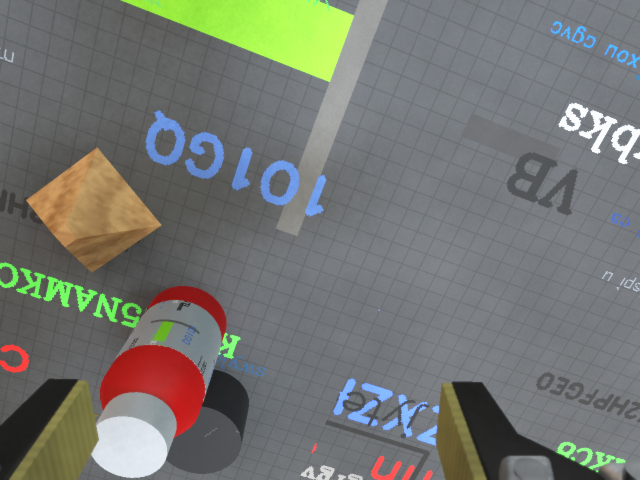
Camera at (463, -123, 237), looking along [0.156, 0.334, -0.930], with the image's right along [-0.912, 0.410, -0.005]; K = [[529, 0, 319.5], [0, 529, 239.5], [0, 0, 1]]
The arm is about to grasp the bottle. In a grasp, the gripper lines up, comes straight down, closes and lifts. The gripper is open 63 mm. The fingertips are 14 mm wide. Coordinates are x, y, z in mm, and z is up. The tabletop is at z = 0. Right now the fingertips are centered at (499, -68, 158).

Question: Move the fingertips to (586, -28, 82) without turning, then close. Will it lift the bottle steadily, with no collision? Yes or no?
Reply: Yes

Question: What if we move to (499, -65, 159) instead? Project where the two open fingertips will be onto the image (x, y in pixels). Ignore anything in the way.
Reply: (103, 428) and (445, 431)

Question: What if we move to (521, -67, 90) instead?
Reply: (125, 291) and (328, 292)
